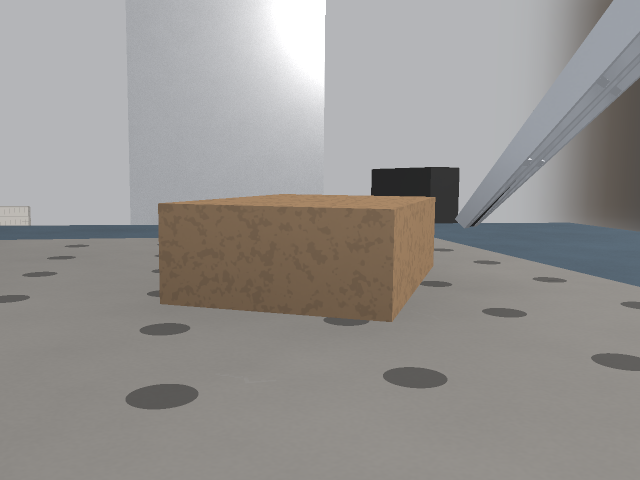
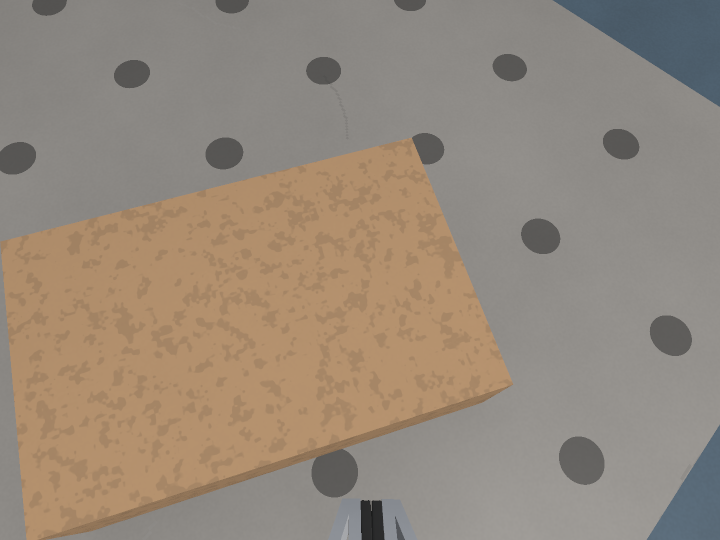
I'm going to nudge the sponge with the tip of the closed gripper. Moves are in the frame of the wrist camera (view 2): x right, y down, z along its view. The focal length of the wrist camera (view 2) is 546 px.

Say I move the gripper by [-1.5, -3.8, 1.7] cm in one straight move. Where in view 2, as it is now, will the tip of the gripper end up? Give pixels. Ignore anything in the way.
[301, 305]

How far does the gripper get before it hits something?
About 1.0 cm
